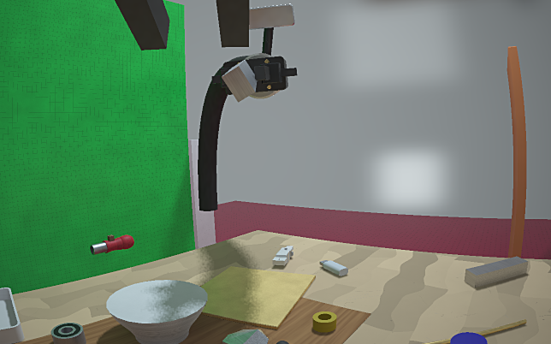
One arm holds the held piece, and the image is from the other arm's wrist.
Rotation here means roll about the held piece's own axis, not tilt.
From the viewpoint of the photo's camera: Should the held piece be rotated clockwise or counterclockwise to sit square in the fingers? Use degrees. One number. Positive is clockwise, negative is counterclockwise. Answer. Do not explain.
26
